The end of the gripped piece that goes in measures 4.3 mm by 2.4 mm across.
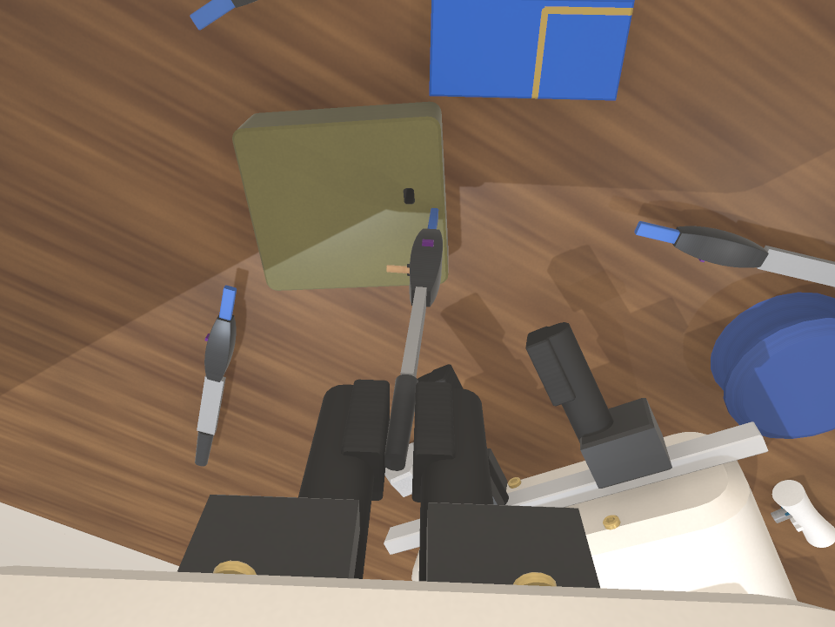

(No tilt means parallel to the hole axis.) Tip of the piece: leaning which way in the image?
Right

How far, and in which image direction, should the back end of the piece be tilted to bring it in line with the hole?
3° to the right

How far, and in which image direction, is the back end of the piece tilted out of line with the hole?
3° to the left

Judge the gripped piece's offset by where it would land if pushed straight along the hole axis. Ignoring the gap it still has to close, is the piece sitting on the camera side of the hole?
No

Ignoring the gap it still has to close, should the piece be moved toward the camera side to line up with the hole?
Yes

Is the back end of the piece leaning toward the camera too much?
No

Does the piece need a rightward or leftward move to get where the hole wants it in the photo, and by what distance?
Leftward, 8.3 mm
